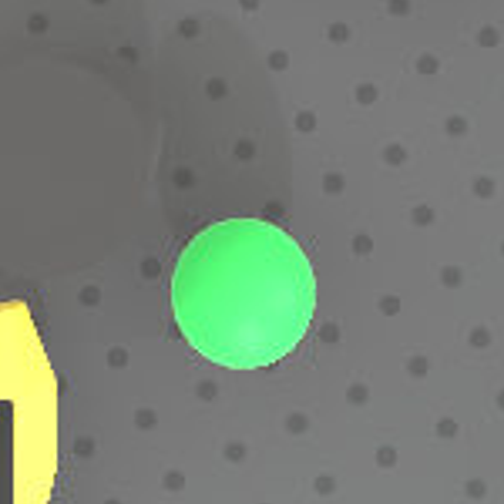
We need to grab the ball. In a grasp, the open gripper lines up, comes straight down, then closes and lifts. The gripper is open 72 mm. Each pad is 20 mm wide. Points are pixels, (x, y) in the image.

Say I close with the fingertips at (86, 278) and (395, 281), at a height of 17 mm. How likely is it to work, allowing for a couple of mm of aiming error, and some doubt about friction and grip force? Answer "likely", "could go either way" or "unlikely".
likely
